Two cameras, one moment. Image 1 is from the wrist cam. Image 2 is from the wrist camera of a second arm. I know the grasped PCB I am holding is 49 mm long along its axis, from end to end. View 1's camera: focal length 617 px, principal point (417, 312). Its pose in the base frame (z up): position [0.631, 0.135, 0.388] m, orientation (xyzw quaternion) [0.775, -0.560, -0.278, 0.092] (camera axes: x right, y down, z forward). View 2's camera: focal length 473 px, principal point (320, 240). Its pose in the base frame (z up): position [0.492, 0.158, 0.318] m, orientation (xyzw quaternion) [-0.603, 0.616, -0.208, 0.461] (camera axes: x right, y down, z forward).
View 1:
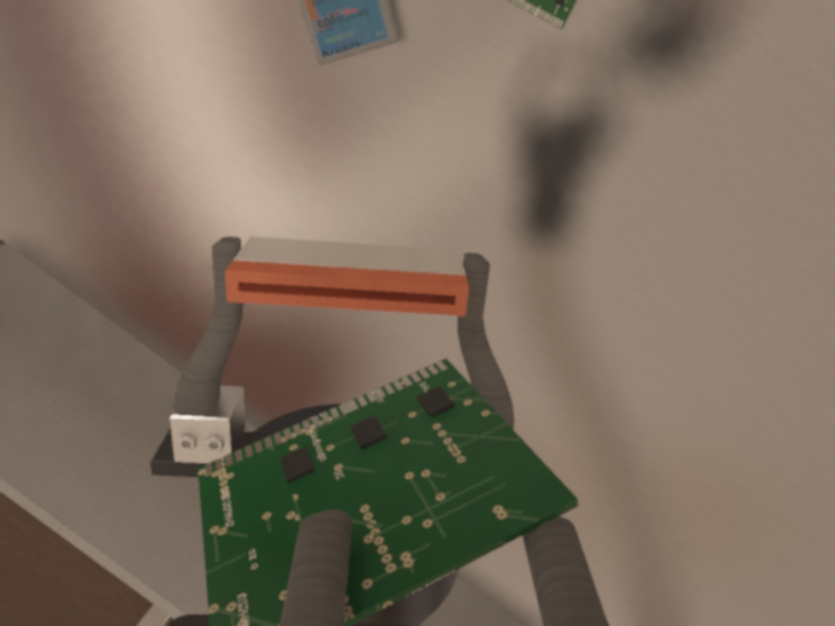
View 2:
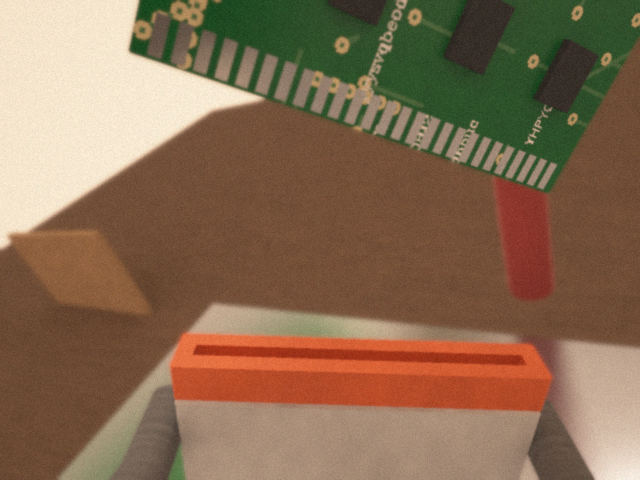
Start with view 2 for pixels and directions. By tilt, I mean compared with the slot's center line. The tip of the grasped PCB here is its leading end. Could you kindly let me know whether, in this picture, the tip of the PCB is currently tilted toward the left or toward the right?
The tip is tilted toward the left.

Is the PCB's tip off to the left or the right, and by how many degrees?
The left, 18°

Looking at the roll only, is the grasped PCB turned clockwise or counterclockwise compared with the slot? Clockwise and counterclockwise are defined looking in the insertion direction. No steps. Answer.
counterclockwise

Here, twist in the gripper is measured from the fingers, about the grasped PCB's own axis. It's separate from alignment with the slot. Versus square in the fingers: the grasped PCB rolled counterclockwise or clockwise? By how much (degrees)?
counterclockwise, 18°

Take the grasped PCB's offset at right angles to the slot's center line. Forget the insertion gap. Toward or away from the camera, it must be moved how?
Away from the camera

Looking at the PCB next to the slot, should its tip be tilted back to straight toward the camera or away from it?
Its tip should be tilted back away from the camera.

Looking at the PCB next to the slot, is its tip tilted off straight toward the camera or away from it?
Its tip is tilted off toward the camera.
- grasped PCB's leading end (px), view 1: (328, 413)
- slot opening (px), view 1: (347, 293)
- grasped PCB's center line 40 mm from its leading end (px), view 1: (389, 546)
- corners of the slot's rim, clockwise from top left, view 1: (237, 281), (456, 295), (455, 305), (238, 291)
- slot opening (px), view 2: (359, 355)
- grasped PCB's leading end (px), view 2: (382, 137)
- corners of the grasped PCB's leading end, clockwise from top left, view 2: (136, 53), (536, 188), (544, 193), (136, 55)
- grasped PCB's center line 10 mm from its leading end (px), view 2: (420, 47)
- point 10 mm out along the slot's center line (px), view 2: (363, 304)
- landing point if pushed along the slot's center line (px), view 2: (359, 397)
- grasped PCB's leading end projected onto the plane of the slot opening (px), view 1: (344, 327)

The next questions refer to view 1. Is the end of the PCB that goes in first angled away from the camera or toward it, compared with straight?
away

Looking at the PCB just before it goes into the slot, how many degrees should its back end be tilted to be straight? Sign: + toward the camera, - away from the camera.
-7°
